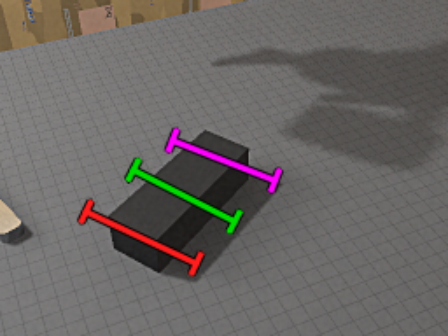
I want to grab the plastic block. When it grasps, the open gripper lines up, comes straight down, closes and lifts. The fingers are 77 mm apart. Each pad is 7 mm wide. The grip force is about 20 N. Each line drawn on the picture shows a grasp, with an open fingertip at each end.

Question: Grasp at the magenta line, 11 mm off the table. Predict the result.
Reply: It's held firmly, and lifts cleanly.
